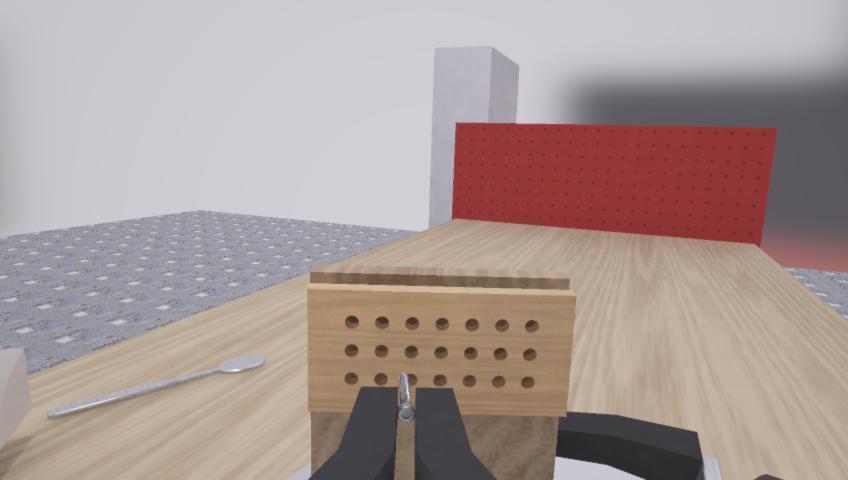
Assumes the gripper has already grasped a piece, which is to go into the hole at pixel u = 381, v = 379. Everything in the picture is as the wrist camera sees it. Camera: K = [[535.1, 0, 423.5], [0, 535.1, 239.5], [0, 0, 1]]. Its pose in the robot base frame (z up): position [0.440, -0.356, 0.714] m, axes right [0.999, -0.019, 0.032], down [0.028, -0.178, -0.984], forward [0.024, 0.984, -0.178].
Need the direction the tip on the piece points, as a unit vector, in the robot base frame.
[-0.06, 1.00, 0.03]
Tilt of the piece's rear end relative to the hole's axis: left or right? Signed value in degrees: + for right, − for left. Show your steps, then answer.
Tip at (403,377)
20 mm back along its center line: (406,412)
If it were straight, that would be at (401,410)
The difference has a component of 4.4 px right
At about 3.81 px/mm, that's 4.4 / 3.81 = 1.2 mm
Its rear end leans asin(1.2 / 20) = 3° that way, so its tip points left
So: 3
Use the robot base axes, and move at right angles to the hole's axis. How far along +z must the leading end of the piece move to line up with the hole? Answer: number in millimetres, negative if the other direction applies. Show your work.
Move right ≈ -6.7 mm, along [1.00, 0.00, -0.06]
Move farther from the camera ≈ 3.4 mm, along [-0.06, 0.00, -1.00]
z: -6.7 × -0.06 + 3.4 × -1.0 = -3.0 mm
So: -3.0
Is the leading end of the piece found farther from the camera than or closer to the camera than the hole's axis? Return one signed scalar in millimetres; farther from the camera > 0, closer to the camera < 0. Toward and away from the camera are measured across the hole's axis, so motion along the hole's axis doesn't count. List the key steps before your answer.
Tip at (403,377), hole at (381,379)
Gap along the axis ≈ 4.8 mm
Pushed straight in, it lands at (403,370)
Its miss has a component of 10.5 px closer to the camera
Scale that way ≈ 3.05 px/mm
Offset = 10.5 / 3.05 = 3.4 mm
So: -3.4
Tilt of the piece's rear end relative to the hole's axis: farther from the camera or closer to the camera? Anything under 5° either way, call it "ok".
ok
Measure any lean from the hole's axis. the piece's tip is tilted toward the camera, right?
yes
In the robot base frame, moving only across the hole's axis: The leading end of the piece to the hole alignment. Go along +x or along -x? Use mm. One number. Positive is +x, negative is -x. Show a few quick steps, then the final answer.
Move right ≈ -6.7 mm, along [1.00, 0.00, -0.06]
Move farther from the camera ≈ 3.4 mm, along [-0.06, 0.00, -1.00]
x: -6.7 × 1.0 + 3.4 × -0.06 = -6.9 mm
So: -6.9
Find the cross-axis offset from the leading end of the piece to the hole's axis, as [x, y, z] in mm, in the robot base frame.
[-6.9, 0.0, -3.0]
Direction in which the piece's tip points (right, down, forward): [-0.07, -0.21, 0.97]
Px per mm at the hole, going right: 3.2
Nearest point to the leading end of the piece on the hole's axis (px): (380,386)
